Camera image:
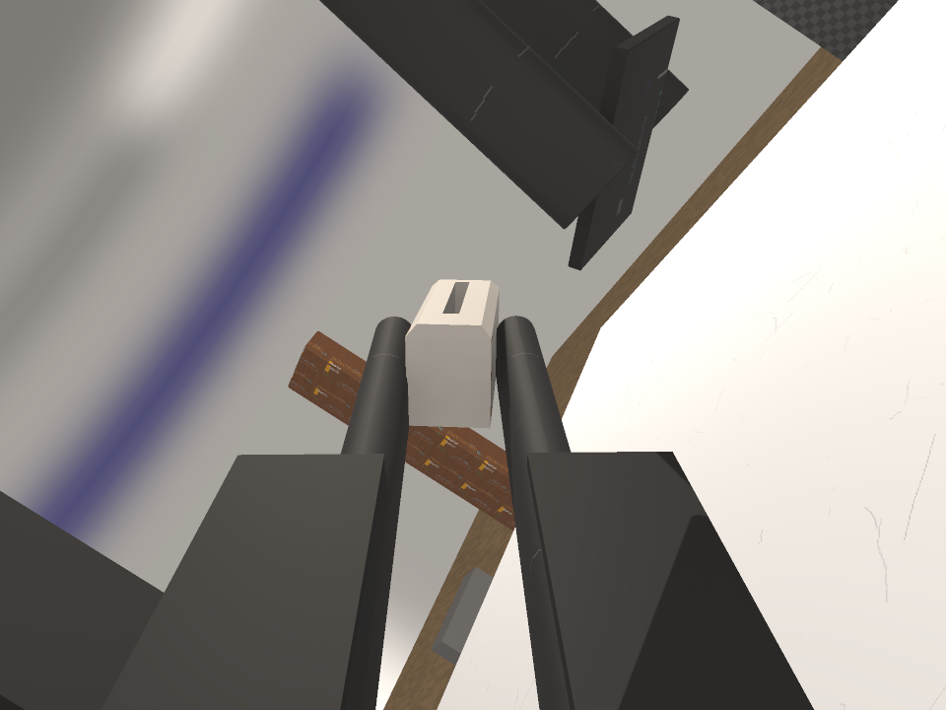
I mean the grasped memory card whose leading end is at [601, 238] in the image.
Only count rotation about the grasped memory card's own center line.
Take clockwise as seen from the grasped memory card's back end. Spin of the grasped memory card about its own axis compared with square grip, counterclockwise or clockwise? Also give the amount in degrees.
3° clockwise
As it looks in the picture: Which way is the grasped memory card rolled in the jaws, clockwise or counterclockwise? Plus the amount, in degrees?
3° clockwise
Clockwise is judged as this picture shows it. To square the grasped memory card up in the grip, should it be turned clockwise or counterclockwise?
counterclockwise
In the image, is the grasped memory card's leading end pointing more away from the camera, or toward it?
away
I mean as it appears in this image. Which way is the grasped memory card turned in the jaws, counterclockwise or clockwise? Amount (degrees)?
3° clockwise
